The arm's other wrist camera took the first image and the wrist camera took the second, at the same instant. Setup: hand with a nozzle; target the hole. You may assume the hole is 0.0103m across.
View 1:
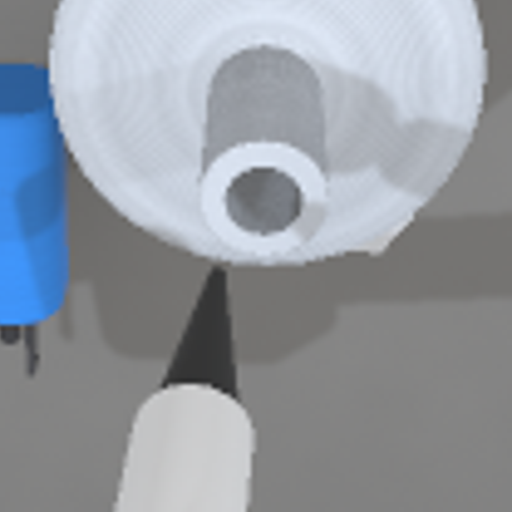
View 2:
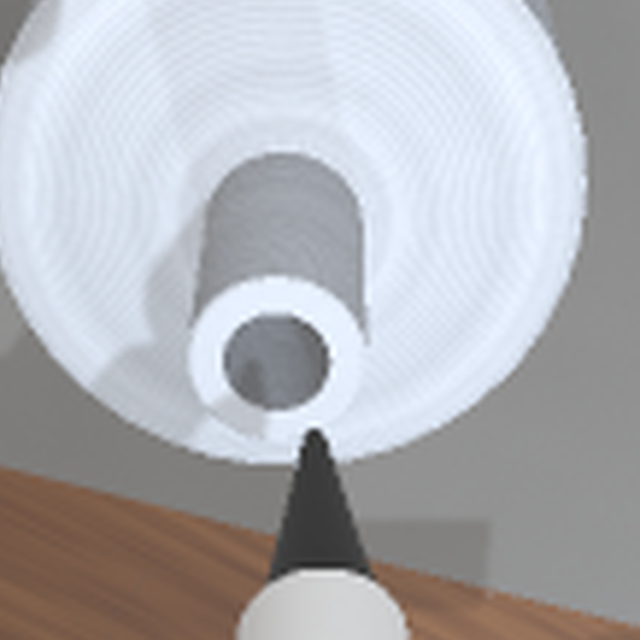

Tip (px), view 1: (217, 273)
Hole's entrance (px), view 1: (263, 201)
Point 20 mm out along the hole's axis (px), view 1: (262, 280)
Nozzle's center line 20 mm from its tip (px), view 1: (203, 367)
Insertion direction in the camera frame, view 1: [0.05, -0.41, 0.91]
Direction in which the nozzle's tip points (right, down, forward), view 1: [0.10, -0.39, 0.92]
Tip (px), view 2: (314, 438)
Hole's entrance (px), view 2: (276, 363)
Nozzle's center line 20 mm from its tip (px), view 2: (319, 556)
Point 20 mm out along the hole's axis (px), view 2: (271, 465)
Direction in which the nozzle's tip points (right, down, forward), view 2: [-0.03, -0.57, 0.82]
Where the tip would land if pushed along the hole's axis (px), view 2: (316, 316)
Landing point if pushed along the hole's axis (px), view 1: (223, 179)
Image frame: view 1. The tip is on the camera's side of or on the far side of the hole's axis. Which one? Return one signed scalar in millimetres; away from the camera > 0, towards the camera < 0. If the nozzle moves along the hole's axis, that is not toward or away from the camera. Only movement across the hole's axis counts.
-3
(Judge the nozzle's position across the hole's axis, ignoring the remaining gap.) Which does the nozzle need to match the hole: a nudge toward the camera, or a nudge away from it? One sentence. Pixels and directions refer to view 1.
It needs a nudge away from the camera.
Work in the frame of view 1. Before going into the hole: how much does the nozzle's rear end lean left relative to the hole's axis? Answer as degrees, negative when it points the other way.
2
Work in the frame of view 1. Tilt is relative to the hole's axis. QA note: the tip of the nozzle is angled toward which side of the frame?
Right
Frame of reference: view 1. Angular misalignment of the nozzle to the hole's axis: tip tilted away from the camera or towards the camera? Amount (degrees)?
1° away
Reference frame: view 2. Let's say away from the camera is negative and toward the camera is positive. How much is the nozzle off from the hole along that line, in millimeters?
+5 mm
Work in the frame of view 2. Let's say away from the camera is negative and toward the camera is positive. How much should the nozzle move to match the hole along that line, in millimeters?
-5 mm
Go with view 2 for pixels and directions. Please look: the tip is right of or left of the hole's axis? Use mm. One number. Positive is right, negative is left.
4
